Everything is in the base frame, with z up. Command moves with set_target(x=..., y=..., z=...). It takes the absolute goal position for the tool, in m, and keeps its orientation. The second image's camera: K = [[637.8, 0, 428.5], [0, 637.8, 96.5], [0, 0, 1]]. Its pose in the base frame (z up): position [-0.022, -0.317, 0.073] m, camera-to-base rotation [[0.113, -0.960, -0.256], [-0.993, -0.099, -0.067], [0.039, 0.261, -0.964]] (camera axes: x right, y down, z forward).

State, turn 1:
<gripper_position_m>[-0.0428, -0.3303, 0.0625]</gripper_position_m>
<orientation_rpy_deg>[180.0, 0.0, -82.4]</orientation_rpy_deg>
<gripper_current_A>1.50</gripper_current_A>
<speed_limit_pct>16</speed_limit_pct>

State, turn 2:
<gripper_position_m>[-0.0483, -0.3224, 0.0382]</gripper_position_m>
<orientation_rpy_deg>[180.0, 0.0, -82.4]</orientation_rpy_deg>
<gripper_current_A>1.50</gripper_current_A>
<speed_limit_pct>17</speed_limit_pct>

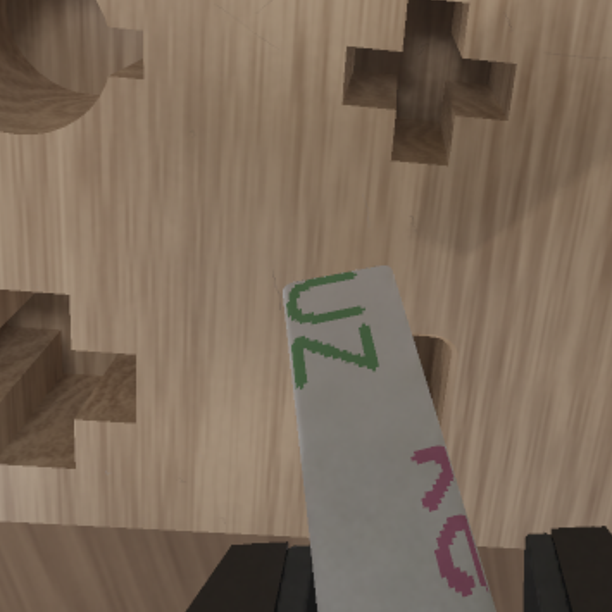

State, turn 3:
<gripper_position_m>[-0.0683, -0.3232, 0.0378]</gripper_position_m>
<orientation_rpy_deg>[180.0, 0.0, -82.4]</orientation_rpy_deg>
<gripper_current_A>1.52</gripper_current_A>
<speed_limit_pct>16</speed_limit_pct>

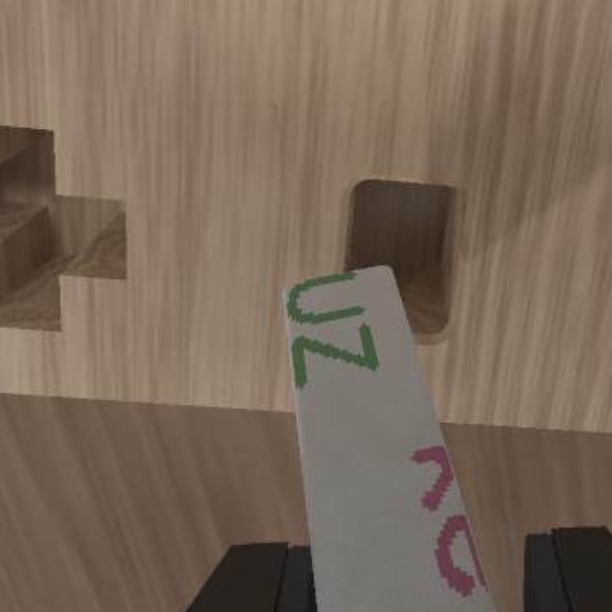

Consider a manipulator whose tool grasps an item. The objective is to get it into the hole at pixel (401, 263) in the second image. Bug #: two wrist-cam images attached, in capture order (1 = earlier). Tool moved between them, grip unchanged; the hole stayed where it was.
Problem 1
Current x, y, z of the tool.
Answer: [-0.0683, -0.3232, 0.0378]

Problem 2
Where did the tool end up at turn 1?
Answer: [-0.0428, -0.3303, 0.0625]

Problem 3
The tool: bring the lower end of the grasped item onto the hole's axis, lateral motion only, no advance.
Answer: set_target(x=-0.0656, y=-0.3290, z=0.0378)
